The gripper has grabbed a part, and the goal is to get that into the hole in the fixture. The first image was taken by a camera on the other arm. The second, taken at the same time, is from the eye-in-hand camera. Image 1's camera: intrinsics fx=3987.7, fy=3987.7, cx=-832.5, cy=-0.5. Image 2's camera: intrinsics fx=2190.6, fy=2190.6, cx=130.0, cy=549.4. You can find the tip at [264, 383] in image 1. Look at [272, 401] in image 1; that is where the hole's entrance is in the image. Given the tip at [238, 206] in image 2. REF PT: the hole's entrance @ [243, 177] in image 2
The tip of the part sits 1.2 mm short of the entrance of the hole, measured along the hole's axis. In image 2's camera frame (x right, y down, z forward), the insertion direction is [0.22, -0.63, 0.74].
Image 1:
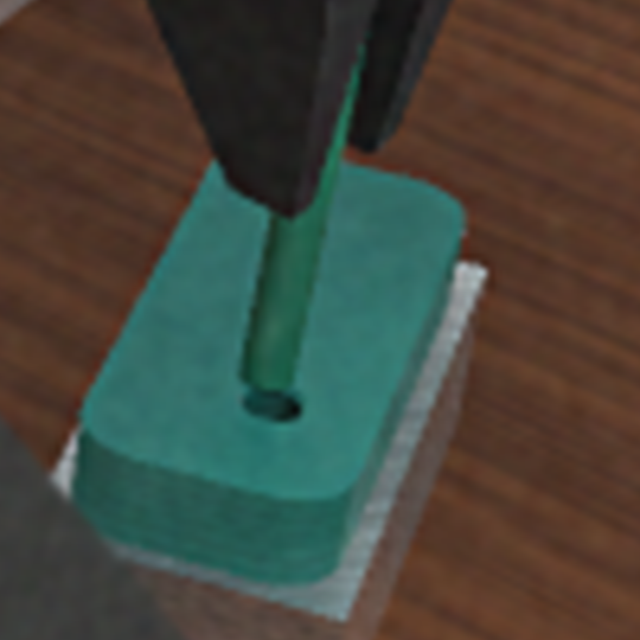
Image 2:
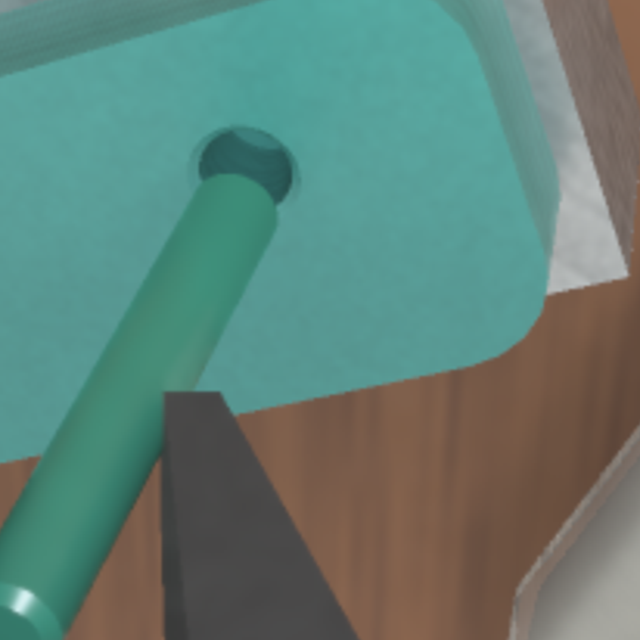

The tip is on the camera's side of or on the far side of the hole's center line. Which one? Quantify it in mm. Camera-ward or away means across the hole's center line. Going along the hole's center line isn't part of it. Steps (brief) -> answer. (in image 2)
Image 2: tip at [238, 206], hole at [243, 177]
Image 1: tip at [264, 383], hole at [272, 401]
Let g be the gap along the axis, d the offset away from image 2's camera, and s the offset to the right in image 2
s ≈ 0.2 mm
In image 2 it looks 1.4 mm out along the axis: 0.53 g + 0.85 d = 1.4
In image 1 it looks 1.3 mm out along the axis: 0.83 g + 0.4 d - 0.38 s = 1.3
Solving: g = 1.2 mm, d = 0.9 mm
So: far side, 0.9 mm

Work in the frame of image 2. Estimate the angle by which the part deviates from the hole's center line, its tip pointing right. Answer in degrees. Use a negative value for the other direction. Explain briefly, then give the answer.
Tip at [238, 206]
30 mm back along its center line: [23, 600]
If it were straight, that would be at [100, 600]
The difference has a component of 73.3 px left
At about 25.2 px/mm, that's 73.3 / 25.2 = 2.9 mm
Its rear end leans asin(2.9 / 30) = 6° that way, so its tip points right
So: 6

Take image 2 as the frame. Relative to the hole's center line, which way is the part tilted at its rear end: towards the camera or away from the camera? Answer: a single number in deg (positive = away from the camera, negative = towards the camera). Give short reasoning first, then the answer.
If it were straight, the part would be seen about 33° from end-on
It's seen about 36° from end-on
Its rear end leans 36 - 33 = 3° away from the camera, so its tip points towards the camera
So: 3
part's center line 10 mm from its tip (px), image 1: [287, 275]
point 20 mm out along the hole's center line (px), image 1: [307, 192]
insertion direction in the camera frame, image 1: [0.00, 0.87, 0.49]
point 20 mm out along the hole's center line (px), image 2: [160, 414]
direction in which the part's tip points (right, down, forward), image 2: [0.32, -0.63, 0.70]
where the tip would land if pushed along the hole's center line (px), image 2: [242, 194]
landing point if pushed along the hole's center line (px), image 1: [262, 395]
